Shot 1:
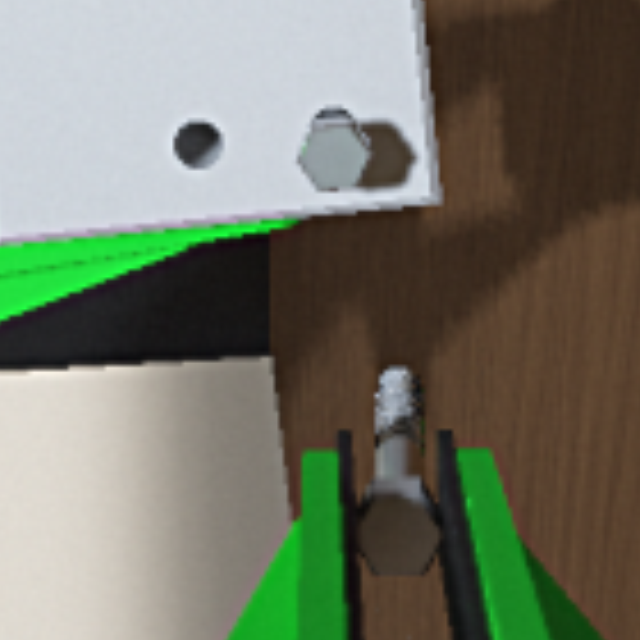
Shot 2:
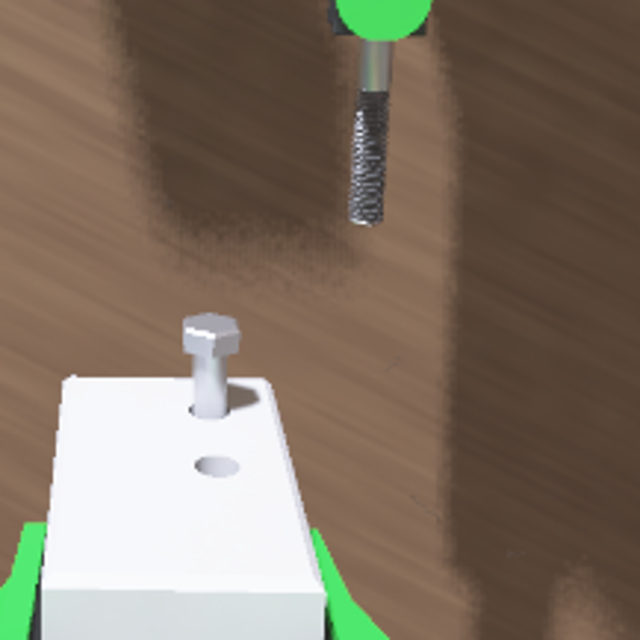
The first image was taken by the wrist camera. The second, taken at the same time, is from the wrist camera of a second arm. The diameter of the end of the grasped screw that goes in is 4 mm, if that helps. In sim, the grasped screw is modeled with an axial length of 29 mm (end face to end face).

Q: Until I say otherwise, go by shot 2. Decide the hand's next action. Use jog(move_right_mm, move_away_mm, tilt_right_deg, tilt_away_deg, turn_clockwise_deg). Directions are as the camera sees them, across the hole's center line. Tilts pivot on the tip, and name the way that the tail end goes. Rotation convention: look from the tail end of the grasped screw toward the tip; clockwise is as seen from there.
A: jog(-15.2, -19.3, 0, 3, 0)
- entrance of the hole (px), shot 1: [198, 144]
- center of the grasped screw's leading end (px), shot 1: [401, 389]
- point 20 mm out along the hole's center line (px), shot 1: [186, 198]
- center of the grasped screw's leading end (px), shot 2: [365, 219]
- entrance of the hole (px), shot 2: [217, 466]
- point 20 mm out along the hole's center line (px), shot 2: [221, 287]
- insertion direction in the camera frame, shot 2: [0.00, 0.98, 0.20]
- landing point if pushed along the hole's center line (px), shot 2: [357, 398]
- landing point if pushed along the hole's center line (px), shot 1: [389, 308]
